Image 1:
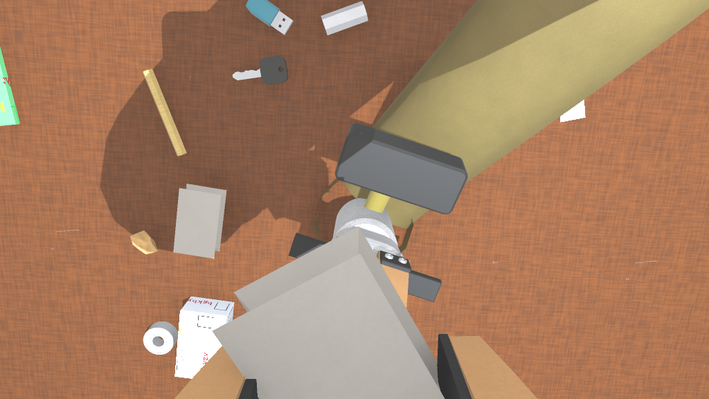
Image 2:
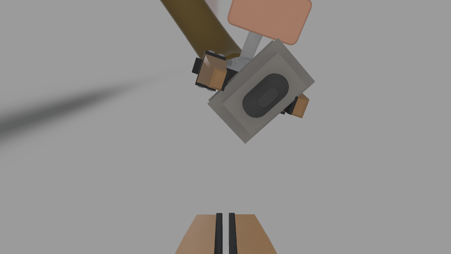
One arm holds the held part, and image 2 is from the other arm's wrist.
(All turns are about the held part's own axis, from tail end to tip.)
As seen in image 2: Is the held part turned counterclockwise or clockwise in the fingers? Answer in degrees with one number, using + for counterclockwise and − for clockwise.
-29
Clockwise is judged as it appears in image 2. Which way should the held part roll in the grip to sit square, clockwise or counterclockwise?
counterclockwise
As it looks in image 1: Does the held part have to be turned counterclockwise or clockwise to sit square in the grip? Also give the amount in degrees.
29 deg clockwise
